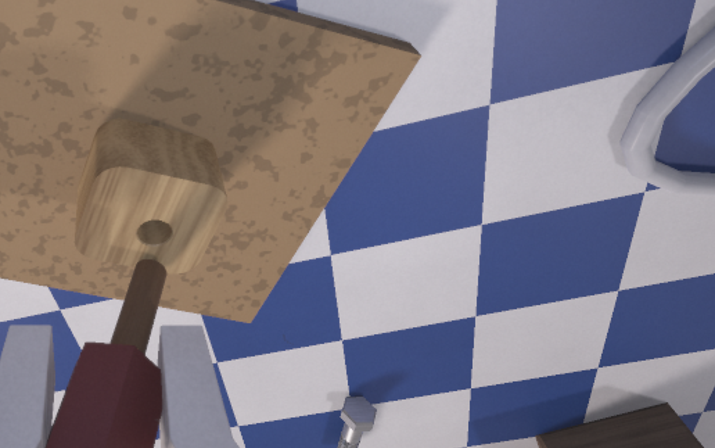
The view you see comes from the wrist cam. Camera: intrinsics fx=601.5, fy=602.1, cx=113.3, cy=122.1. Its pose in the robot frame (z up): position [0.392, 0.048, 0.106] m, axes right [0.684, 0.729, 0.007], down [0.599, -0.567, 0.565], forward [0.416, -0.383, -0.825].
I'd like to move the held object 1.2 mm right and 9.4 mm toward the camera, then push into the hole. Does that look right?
Not yet. Swing the held object's rear end 16° right, pivoting on its tip. Then make that move, and slide it straight in.

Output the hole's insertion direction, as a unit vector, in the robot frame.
[0.00, 0.00, -1.00]

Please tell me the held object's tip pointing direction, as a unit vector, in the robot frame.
[0.19, 0.20, -0.96]

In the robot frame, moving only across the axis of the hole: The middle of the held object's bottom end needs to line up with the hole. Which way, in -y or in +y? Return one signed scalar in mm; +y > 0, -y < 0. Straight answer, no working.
6.7

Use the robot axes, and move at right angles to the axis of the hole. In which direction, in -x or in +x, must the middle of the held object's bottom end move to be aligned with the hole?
-x

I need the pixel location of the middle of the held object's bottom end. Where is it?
(151, 269)

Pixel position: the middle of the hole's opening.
(154, 233)

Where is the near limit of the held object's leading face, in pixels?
(150, 258)

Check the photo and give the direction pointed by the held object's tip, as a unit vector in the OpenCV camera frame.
[0.27, -0.54, 0.80]

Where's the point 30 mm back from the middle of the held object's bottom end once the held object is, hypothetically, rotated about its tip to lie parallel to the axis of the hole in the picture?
(161, 407)

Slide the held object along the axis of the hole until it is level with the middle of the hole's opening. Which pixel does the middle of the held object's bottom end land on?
(151, 266)

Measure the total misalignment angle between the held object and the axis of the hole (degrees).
16°
